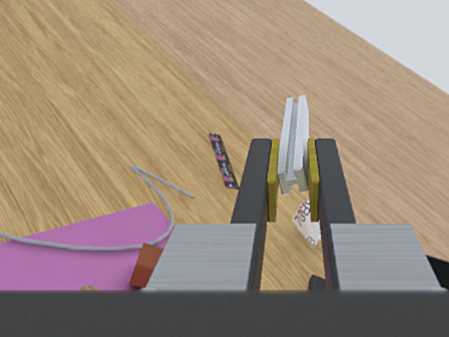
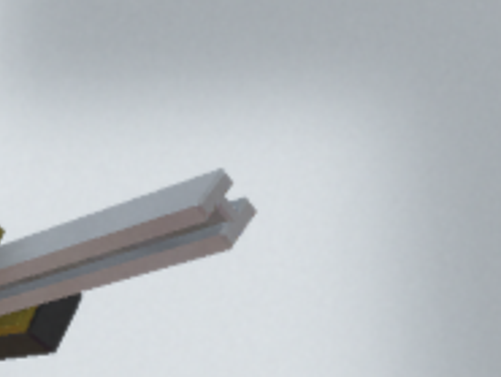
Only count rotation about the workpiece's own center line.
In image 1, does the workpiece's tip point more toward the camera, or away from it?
away

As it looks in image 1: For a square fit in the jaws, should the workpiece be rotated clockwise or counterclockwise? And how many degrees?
12.7 degrees clockwise
